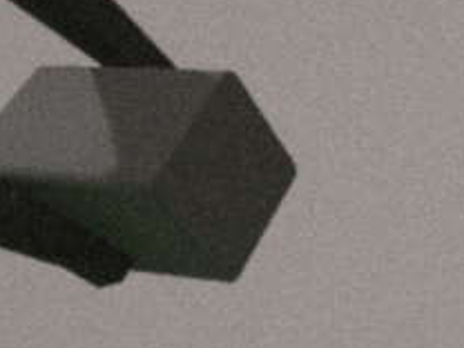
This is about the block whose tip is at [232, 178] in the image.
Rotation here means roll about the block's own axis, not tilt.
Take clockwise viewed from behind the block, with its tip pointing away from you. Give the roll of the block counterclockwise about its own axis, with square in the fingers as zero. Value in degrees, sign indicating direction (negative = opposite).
5
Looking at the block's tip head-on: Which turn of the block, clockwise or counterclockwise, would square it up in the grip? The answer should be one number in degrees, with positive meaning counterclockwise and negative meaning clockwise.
5
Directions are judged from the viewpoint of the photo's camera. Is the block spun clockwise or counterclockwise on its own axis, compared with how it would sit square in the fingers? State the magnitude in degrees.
Clockwise, 5 degrees
